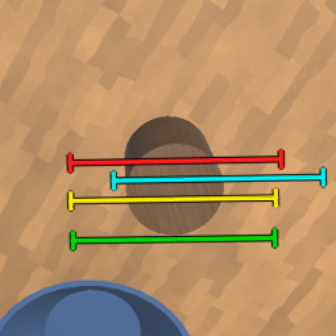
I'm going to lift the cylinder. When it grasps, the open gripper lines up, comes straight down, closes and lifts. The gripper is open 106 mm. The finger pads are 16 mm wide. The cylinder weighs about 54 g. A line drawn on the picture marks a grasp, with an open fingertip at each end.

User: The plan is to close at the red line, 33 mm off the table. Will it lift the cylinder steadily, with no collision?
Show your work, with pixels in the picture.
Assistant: Open fingertips: [70, 163] and [281, 159]
Way in: clear.
The fingers overlap it by 19 mm from their tips.
Width at the pads: 46 mm
Once gripped, the pads press on it about 5° from head-on.
Weight: about 54 g
Center of mass: [170, 173], 9 mm horizontally from the middle of where it's gripped
The pads can hold that.
Answer: Yes
